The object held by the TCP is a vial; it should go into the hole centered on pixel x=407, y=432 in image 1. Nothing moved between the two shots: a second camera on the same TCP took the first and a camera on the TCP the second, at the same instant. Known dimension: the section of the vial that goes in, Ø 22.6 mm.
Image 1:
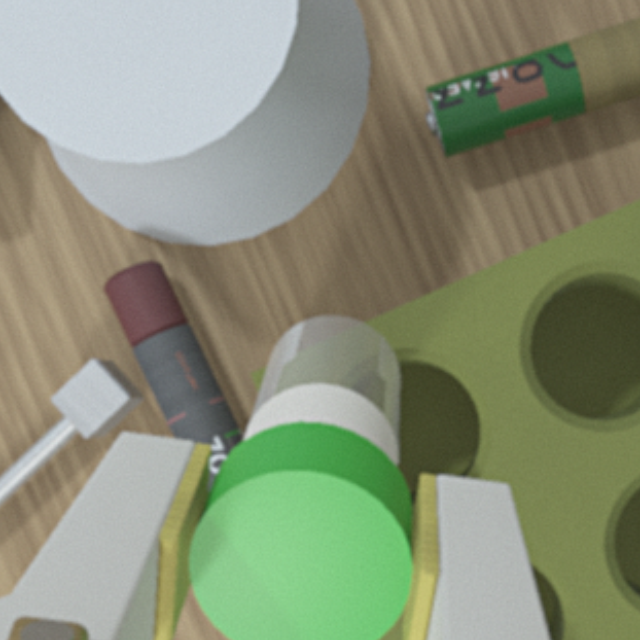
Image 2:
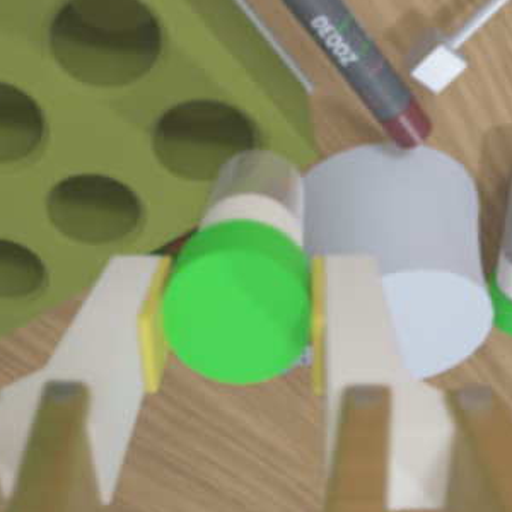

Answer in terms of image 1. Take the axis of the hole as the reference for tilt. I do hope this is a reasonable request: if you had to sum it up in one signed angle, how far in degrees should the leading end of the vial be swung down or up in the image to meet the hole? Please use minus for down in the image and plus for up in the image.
-22°
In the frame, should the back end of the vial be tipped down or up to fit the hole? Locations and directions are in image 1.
up
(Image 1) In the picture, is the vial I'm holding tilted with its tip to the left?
Yes
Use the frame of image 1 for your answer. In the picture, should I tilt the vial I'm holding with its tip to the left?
No
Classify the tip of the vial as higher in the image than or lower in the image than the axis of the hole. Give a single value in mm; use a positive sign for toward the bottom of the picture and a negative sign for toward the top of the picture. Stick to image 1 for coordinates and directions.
-10
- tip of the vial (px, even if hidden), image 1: (334, 376)
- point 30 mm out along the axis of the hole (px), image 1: (396, 438)
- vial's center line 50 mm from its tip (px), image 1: (311, 512)
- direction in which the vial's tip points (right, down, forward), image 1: [0.00, -0.44, 0.90]
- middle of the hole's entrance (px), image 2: (203, 147)
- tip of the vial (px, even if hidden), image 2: (259, 191)
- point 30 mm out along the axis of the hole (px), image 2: (204, 230)
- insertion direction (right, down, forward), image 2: [-0.11, -0.74, 0.67]
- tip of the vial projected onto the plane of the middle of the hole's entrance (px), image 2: (257, 167)
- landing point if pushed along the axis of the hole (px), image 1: (340, 377)
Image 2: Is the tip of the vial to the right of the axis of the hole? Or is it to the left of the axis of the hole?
right
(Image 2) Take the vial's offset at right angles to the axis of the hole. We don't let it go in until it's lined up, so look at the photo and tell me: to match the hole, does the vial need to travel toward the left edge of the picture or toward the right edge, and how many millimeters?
Toward the left edge, 14 mm
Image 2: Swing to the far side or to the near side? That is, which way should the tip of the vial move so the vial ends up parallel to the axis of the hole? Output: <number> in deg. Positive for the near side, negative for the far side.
+22
